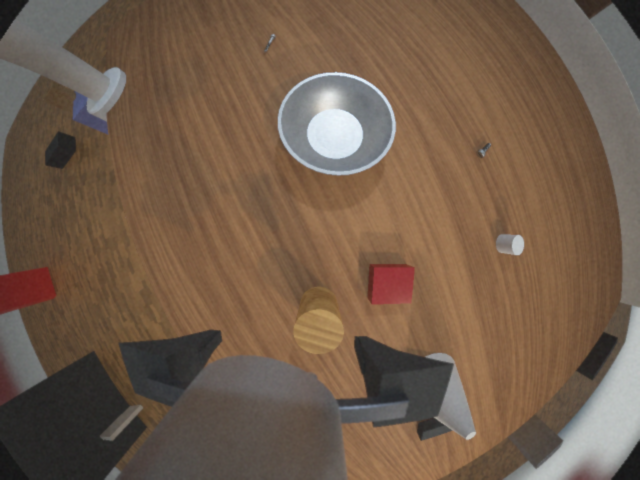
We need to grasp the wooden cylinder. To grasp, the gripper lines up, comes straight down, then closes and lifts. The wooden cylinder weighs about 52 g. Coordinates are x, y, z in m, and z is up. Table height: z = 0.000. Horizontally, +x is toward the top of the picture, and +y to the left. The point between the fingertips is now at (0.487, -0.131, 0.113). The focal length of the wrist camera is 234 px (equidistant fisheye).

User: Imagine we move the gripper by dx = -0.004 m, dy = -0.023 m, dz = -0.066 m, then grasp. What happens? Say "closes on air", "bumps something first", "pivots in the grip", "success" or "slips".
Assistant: success

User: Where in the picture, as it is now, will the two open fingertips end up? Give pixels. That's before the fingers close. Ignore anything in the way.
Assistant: (275, 309) and (369, 309)

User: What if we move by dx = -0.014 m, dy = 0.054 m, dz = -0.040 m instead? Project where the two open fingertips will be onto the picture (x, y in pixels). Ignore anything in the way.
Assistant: (185, 323) and (276, 333)

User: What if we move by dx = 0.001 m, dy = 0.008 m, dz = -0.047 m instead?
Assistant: (234, 309) and (336, 313)

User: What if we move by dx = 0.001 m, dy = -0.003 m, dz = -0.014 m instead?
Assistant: (233, 326) and (355, 330)

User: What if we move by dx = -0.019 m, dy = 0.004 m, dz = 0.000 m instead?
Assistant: (221, 359) and (346, 366)
